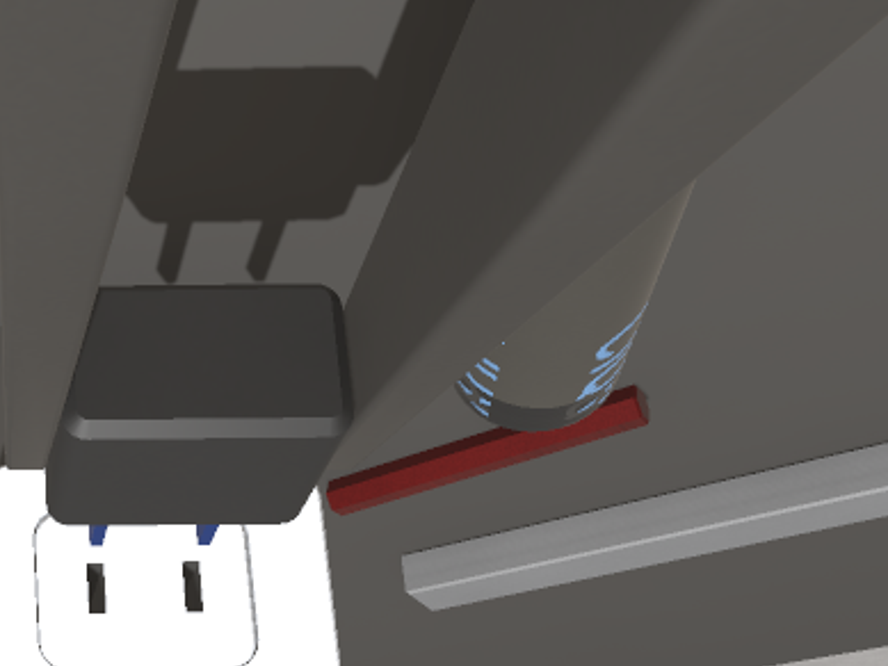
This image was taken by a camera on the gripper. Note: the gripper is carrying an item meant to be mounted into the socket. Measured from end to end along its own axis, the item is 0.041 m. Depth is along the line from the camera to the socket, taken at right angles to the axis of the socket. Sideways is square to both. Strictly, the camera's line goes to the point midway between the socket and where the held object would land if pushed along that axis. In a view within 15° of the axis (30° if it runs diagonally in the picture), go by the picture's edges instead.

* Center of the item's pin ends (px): (148, 522)
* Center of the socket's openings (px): (144, 587)
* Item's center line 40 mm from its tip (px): (202, 360)
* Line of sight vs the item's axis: 23 degrees
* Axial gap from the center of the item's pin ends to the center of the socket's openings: 21 mm
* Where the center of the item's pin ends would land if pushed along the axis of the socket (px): (125, 581)
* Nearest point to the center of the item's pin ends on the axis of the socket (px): (168, 528)
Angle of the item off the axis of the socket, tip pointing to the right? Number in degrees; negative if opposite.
1
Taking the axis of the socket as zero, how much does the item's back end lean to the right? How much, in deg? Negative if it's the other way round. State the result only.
-1
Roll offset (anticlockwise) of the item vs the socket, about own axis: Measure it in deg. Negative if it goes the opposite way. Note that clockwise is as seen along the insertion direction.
-1
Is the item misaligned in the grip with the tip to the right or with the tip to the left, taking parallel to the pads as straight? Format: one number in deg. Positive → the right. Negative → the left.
1
